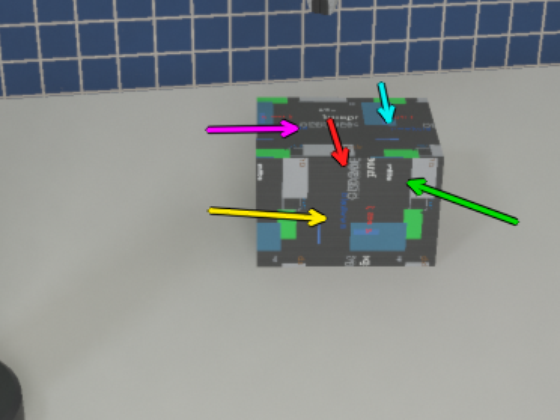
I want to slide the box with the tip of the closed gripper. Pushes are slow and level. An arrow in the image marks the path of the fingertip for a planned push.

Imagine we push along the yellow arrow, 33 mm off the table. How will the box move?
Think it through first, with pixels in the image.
The push goes from (210, 210) to (322, 218).
In the image, it goes mostly right.
The center of mass is at (344, 180).
The push's line passes below the center of mass.
Pushing right, below the center of mass, turns it counterclockwise.
Answer: It slides, and turns counterclockwise by about 35° (seen from above).
